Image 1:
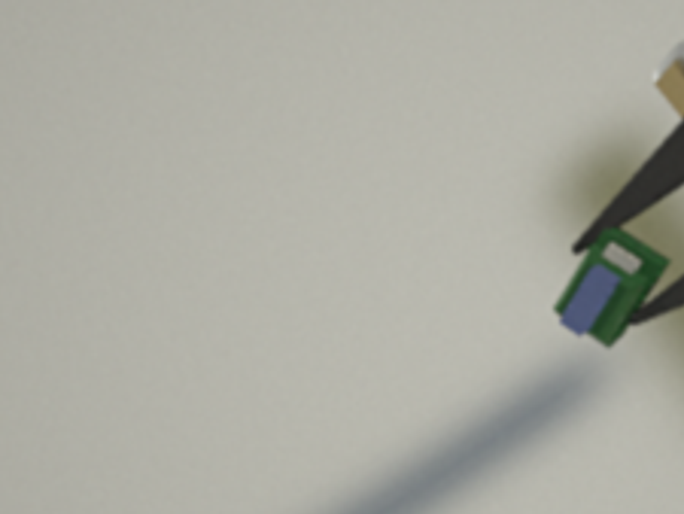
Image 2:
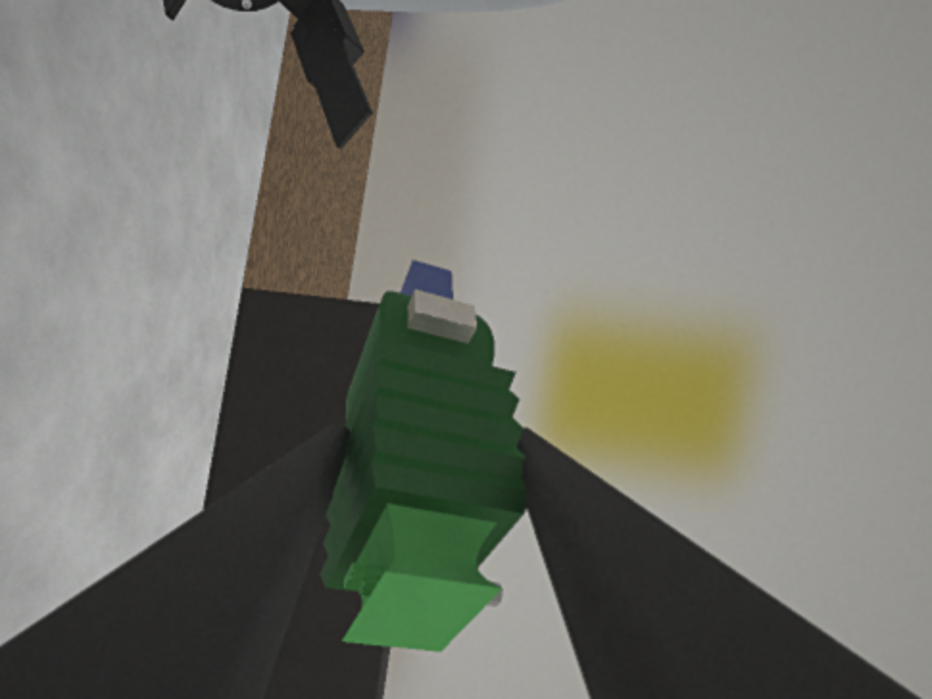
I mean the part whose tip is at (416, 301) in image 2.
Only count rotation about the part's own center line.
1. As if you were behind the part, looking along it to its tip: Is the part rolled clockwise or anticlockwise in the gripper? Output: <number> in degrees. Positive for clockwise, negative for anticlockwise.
19

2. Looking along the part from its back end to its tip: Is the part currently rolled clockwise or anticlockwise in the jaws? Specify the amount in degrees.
19 deg clockwise

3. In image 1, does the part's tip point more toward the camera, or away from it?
toward
